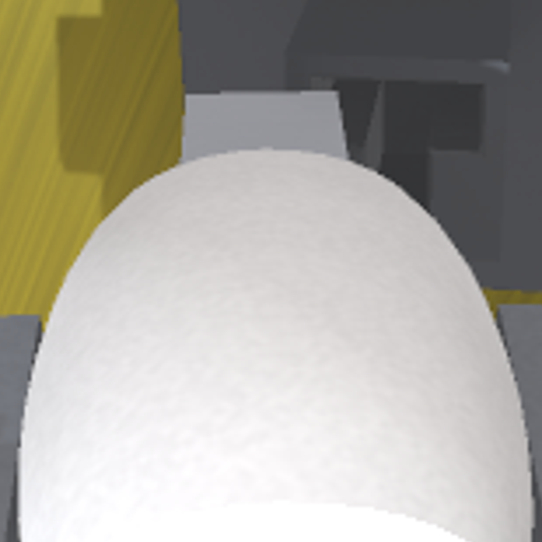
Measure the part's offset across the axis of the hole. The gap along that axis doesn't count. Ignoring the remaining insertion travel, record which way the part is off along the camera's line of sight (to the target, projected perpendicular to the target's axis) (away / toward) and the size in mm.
Away, 3 mm
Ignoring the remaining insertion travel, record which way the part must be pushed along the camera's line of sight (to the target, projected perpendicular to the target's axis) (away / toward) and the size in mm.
Toward, 3 mm
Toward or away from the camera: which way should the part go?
Toward the camera
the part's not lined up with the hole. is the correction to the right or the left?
to the right
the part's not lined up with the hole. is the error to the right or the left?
to the left
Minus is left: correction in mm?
11 mm
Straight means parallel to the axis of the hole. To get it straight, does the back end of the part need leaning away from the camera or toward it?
Away from the camera
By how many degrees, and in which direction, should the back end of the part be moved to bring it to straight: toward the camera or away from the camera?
3.2°, away from the camera
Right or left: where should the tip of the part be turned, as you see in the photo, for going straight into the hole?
right
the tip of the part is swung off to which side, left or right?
left
